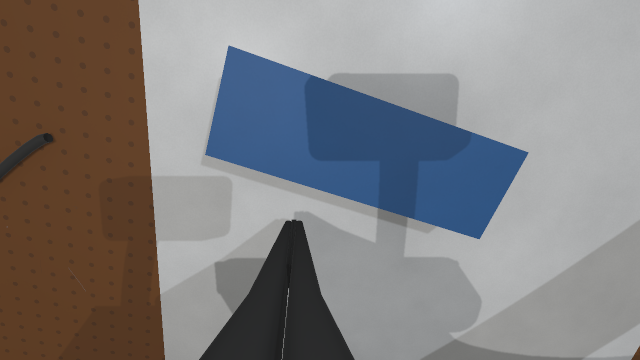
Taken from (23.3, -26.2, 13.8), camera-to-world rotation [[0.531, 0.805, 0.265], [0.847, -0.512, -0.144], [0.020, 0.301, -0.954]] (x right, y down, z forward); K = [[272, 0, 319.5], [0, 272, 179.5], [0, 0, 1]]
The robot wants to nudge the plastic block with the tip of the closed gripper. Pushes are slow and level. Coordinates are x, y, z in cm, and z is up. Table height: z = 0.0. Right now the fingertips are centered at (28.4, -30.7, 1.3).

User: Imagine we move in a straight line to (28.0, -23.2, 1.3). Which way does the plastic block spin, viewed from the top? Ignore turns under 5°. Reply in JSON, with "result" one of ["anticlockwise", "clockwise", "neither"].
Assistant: {"result": "anticlockwise"}

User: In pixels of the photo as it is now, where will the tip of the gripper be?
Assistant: (423, 147)

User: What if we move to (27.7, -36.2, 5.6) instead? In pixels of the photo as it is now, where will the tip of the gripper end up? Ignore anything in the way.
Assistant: (155, 339)
